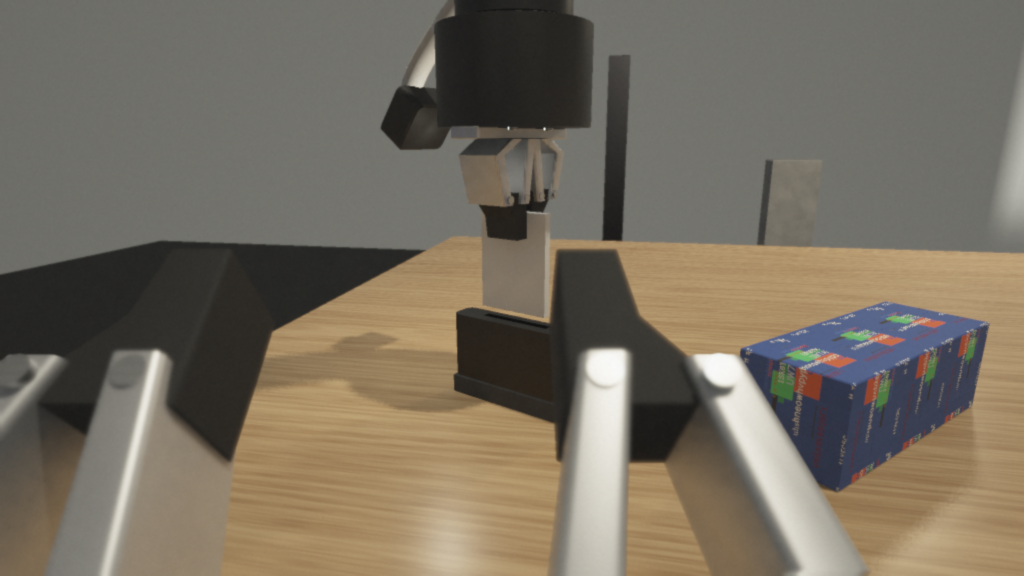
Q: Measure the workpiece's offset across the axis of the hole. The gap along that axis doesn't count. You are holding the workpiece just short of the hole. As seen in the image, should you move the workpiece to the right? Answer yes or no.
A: Yes
